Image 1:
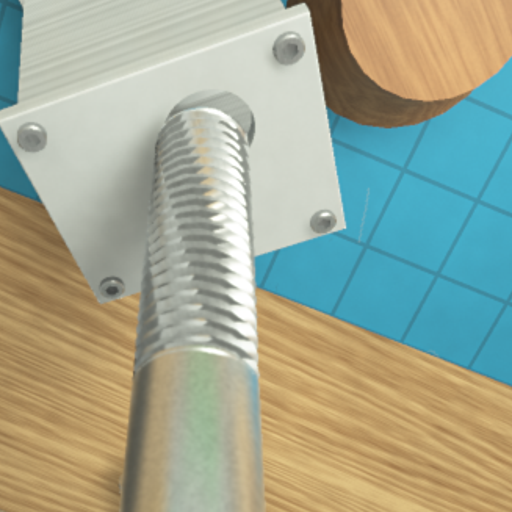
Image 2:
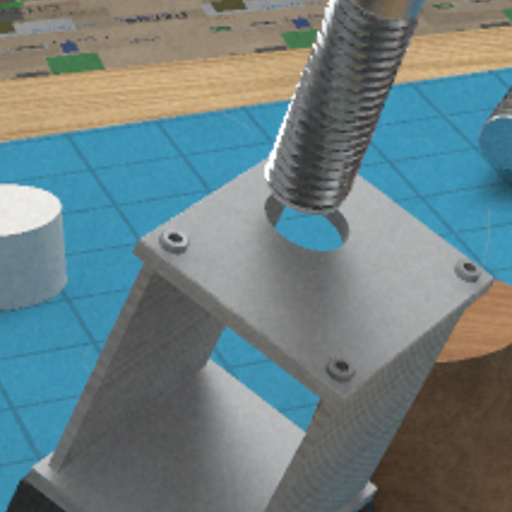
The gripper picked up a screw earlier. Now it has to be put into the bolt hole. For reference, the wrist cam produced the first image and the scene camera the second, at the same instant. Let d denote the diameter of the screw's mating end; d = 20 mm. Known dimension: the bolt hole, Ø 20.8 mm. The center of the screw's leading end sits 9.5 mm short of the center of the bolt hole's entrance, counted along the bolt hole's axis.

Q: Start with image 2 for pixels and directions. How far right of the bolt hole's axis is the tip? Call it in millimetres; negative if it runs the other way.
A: -4
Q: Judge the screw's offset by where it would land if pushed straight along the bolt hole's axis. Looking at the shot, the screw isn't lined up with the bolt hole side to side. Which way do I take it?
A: Right
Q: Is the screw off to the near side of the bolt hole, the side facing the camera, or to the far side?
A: near
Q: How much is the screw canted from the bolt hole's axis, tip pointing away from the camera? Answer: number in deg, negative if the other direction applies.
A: 8
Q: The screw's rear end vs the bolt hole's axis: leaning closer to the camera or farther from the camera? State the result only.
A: closer
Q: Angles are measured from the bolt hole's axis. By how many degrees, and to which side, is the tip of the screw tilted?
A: 4° to the right
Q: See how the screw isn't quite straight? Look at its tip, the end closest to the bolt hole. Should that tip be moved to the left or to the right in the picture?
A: Left
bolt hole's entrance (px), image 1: (209, 133)
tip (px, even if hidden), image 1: (202, 147)
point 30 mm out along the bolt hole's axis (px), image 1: (231, 215)
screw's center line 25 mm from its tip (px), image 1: (200, 223)
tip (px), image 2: (306, 184)
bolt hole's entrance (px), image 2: (307, 219)
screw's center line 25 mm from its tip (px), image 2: (335, 110)
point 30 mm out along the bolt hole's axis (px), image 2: (355, 125)
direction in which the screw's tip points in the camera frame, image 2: [-0.39, 0.65, 0.65]
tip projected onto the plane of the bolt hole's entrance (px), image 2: (291, 214)
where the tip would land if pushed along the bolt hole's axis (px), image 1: (196, 123)
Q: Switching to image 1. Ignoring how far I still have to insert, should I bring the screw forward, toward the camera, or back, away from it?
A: I should bring it back.
